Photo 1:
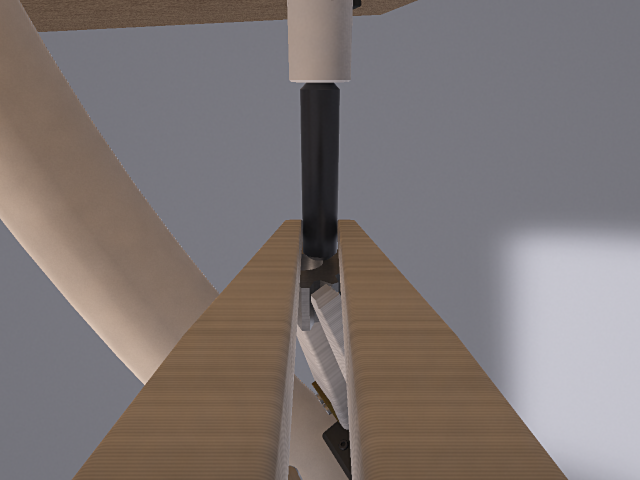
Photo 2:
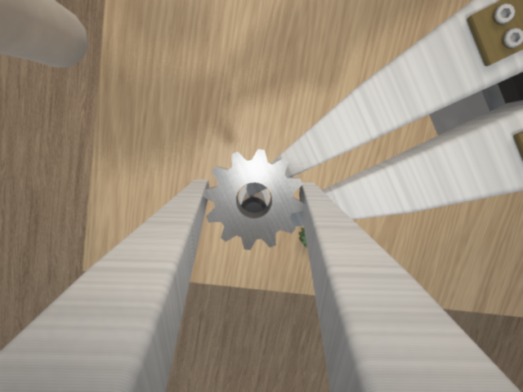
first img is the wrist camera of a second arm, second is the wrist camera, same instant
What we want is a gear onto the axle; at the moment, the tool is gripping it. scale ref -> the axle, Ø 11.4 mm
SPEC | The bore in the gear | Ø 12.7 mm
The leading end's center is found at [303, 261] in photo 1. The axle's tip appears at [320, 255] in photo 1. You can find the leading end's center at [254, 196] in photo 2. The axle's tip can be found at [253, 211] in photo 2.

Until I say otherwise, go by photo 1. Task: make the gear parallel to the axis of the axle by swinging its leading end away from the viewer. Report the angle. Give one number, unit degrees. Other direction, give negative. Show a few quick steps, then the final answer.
Leading end at [303, 261]
10 mm back along its center line: [304, 288]
If it were straight, that would be at [304, 288]
The difference has a component of 0.0 px toward the viewer
At about 1.45 px/mm, that's 0.0 / 1.45 = 0.0 mm
Its tail end leans asin(0.0 / 10) = 0° that way
So: 0
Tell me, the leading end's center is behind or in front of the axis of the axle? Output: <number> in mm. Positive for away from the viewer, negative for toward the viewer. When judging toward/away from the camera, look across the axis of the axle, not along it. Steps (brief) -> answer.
Leading end at [303, 261], axle at [320, 255]
Gap along the axis ≈ 0.8 mm
Pushed straight on, it lands at [303, 259]
Its miss has a component of 3.4 px toward the viewer
Scale that way ≈ 1.26 px/mm
Offset = 3.4 / 1.26 = 2.7 mm
So: -2.7
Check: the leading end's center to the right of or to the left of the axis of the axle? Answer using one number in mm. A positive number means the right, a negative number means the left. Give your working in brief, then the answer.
Leading end at [303, 261], axle at [320, 255]
Gap along the axis ≈ 0.8 mm
Pushed straight on, it lands at [303, 259]
Its miss has a component of 16.4 px to the left
Scale that way ≈ 3.04 px/mm
Offset = 16.4 / 3.04 = 5.4 mm
So: -5.4
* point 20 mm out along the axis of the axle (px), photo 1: [320, 307]
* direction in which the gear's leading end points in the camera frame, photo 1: [0.00, -0.93, -0.37]
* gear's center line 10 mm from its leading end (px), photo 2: [254, 199]
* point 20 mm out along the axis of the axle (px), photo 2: [253, 219]
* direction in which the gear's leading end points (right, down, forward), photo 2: [-0.02, -0.09, 1.00]
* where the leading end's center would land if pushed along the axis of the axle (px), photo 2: [254, 196]
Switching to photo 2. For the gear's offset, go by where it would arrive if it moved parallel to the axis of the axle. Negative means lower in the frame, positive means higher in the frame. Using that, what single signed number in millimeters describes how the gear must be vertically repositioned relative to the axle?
-6.0 mm
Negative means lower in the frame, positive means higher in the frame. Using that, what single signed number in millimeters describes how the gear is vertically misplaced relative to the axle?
+6.0 mm
